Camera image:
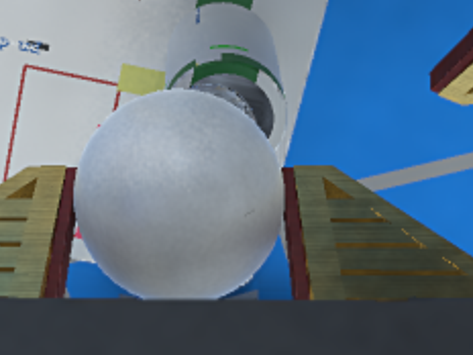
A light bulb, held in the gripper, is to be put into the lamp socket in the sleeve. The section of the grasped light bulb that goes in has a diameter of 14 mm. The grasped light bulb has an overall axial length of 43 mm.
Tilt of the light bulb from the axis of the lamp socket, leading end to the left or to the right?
Right
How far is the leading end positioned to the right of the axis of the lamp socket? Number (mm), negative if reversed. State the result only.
-2.0
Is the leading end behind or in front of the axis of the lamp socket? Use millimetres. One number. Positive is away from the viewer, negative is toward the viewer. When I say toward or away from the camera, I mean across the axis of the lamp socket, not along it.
-0.6
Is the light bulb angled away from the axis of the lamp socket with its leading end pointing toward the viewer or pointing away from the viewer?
Away
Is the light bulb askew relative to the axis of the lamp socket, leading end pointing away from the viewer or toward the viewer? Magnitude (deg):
9° away
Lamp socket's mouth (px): (224, 119)
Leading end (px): (212, 125)
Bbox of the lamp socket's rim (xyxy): [176, 74, 273, 162]
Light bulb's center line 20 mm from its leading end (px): (191, 167)
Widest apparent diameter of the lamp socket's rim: 98 px
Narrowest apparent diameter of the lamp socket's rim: 89 px
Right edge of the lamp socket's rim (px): (273, 117)
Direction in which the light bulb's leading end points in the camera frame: [0.22, -0.15, 0.96]
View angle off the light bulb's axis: 19°
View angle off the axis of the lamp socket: 25°
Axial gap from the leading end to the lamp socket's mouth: 3.4 mm
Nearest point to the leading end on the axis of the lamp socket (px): (225, 128)
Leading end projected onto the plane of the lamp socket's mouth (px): (211, 115)
